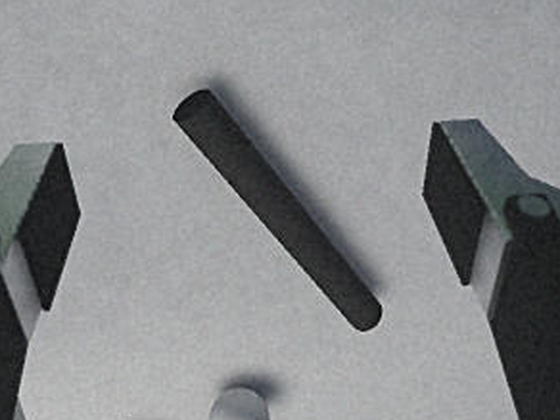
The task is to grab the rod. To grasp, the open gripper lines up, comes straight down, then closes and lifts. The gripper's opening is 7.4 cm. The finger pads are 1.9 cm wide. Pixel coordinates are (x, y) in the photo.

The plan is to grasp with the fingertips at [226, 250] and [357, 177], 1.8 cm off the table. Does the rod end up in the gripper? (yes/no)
no
